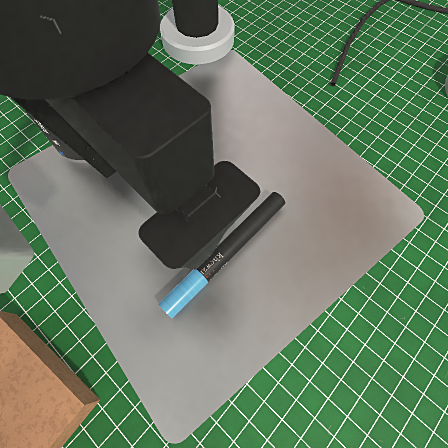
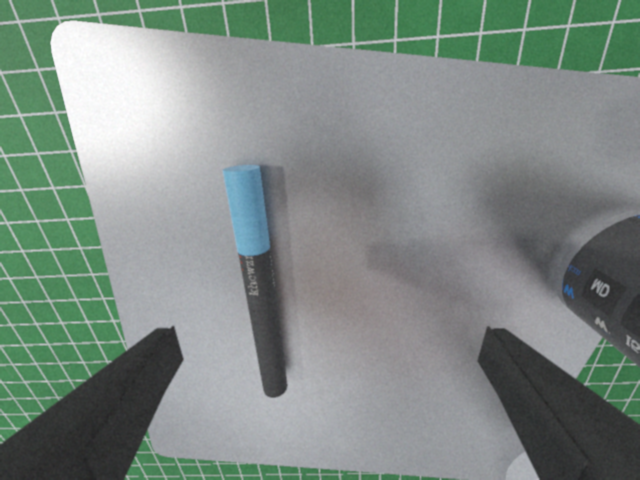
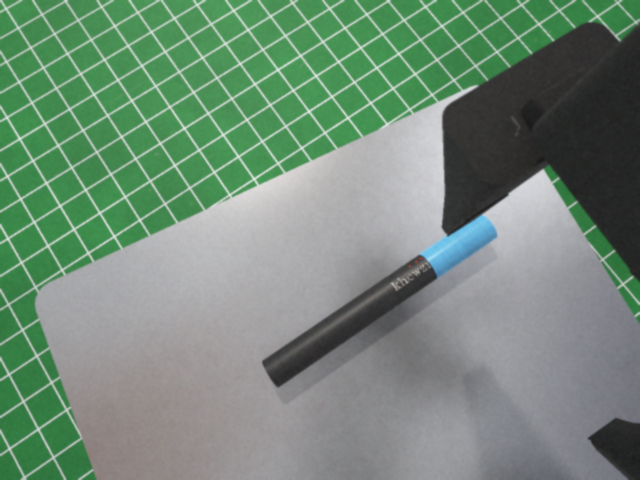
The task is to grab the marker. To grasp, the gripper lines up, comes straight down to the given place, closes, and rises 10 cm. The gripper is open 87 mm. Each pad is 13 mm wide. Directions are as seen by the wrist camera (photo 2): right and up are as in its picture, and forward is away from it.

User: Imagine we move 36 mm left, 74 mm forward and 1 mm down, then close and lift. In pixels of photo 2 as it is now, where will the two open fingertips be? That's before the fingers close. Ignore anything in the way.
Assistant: (180, 295) and (338, 295)

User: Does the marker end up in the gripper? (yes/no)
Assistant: yes
